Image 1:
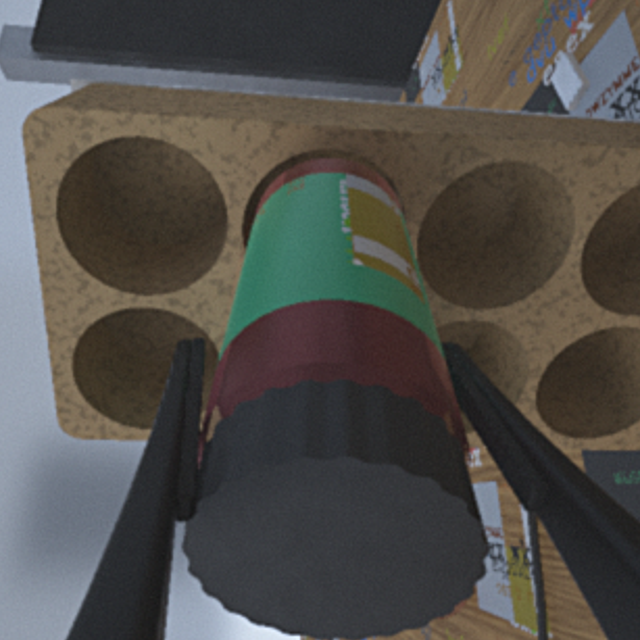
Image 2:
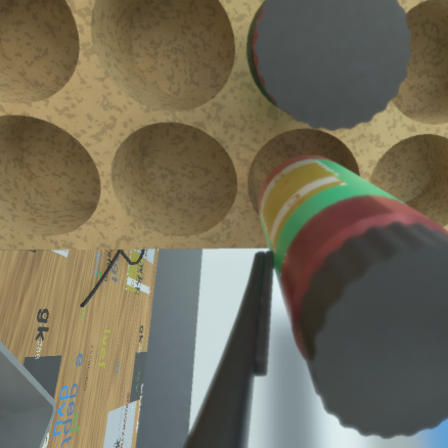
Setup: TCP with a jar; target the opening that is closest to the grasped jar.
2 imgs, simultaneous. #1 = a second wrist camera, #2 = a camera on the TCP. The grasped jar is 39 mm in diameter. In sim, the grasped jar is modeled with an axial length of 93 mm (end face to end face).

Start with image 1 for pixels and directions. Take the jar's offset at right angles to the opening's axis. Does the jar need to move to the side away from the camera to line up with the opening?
Yes
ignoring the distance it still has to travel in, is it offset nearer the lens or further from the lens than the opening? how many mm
nearer the lens, 4.5 mm
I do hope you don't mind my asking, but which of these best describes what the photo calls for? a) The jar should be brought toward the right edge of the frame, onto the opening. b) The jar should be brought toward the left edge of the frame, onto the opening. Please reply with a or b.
b
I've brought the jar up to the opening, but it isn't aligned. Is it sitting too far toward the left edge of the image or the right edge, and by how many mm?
The right edge, 1.5 mm
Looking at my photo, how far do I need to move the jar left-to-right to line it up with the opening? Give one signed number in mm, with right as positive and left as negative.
-1.5 mm
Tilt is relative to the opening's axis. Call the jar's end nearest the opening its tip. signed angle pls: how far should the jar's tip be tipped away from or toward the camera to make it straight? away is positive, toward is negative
+2.8°
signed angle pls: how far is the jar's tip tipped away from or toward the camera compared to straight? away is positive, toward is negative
-2.8°
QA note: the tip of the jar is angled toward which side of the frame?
Right
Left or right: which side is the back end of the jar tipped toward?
Left
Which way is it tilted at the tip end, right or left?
right
